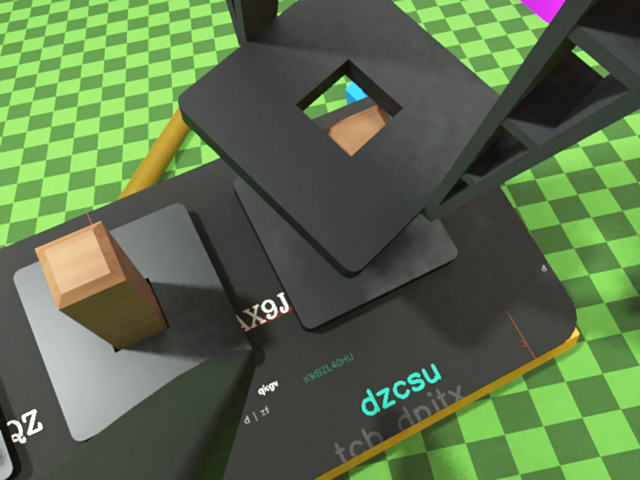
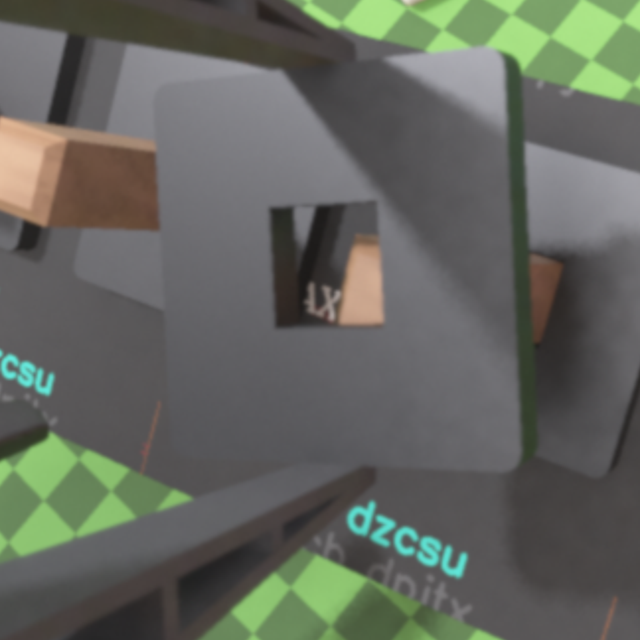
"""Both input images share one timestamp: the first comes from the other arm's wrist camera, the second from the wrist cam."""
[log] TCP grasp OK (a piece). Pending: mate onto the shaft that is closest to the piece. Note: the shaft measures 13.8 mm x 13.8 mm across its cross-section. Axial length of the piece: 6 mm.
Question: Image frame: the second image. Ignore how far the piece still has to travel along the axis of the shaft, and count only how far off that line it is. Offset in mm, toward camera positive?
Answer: -2.5 mm
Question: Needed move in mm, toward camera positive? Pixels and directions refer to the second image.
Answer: 2.5 mm
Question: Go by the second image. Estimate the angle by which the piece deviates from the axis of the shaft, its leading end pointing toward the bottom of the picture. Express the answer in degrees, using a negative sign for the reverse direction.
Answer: -2
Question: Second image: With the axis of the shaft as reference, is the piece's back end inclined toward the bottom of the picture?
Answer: Yes
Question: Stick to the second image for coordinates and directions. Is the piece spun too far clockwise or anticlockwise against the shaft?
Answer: anticlockwise
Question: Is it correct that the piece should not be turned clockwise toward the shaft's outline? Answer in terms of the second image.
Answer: No
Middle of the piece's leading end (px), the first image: (346, 120)
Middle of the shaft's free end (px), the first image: (367, 136)
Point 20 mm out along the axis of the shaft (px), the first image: (382, 85)
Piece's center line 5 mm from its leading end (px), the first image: (349, 109)
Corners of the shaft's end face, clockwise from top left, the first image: (337, 126), (376, 109), (398, 146), (358, 163)
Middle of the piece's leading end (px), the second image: (348, 264)
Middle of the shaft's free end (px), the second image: (380, 299)
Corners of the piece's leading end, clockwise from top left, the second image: (180, 89), (521, 50), (539, 462), (199, 448)
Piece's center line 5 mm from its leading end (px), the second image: (329, 265)
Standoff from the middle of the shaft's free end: 0.38 cm
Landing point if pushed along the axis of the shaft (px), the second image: (361, 264)
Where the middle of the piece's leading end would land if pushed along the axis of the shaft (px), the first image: (344, 129)
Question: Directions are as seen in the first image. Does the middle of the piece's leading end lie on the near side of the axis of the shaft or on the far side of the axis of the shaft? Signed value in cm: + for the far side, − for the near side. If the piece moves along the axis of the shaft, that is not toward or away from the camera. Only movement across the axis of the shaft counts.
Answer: 0.03
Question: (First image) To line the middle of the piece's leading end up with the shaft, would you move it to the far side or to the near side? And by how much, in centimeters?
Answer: Near side, 0.03 cm
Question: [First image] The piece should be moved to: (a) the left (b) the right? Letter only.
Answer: b
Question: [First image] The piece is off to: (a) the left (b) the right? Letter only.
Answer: a
